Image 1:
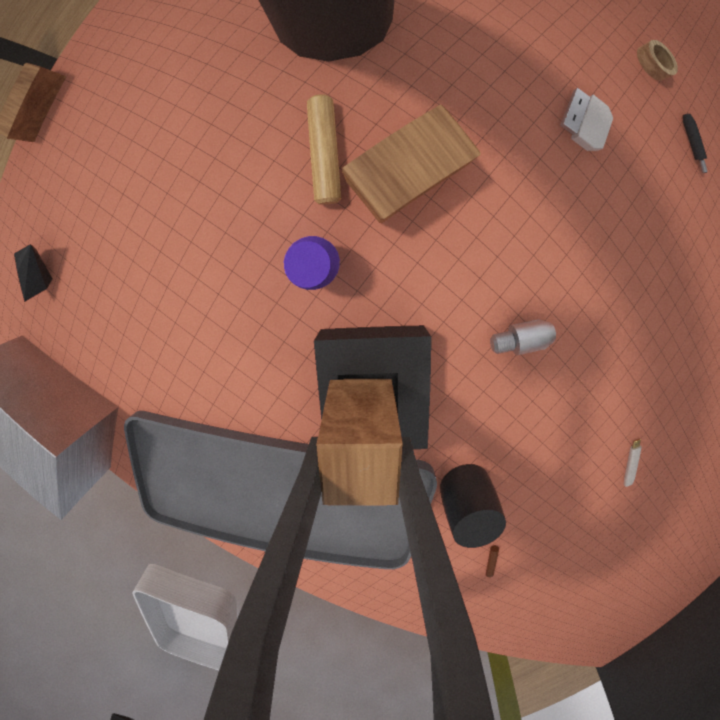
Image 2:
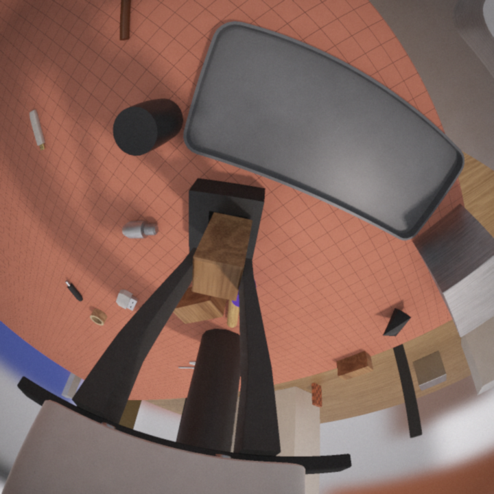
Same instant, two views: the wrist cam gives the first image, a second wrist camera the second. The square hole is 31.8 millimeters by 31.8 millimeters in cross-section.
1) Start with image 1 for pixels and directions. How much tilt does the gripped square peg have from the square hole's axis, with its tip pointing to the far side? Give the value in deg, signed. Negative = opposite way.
-2
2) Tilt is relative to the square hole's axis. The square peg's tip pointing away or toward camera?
toward
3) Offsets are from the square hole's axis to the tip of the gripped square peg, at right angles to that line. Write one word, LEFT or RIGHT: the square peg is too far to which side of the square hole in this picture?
LEFT
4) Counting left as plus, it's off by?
4.0 mm
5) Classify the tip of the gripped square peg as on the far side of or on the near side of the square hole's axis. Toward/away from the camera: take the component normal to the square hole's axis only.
far side
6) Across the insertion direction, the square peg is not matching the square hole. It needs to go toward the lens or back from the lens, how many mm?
Toward the lens, 1.2 mm.
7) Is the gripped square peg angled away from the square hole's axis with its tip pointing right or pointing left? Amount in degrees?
left, 1°
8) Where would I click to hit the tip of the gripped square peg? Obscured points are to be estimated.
x=360, y=405
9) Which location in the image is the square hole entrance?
x=368, y=401
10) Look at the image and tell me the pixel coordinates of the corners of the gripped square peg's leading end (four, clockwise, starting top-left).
x=332, y=381, x=388, y=380, x=387, y=428, x=335, y=428
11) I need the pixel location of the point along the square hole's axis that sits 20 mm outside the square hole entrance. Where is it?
x=368, y=418
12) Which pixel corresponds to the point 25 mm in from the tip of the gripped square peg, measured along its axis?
x=360, y=430
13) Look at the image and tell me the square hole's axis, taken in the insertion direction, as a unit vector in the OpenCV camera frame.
[0.04, -0.36, 0.93]
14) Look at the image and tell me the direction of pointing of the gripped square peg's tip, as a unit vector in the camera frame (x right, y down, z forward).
[0.02, -0.39, 0.92]
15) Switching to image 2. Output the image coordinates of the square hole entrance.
x=226, y=229
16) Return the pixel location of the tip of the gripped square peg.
x=230, y=231
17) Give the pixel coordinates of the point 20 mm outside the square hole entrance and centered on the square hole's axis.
x=222, y=243
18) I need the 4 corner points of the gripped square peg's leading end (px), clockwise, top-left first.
x=215, y=213, x=251, y=220, x=244, y=248, x=212, y=241
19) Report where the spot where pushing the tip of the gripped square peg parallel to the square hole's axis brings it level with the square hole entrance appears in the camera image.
x=231, y=229
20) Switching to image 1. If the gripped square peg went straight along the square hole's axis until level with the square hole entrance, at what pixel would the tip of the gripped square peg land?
x=361, y=403
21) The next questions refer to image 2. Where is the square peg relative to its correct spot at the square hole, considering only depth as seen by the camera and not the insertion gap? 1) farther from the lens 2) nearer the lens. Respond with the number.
2
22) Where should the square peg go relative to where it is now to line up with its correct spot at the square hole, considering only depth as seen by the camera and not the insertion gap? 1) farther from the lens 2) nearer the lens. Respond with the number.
1
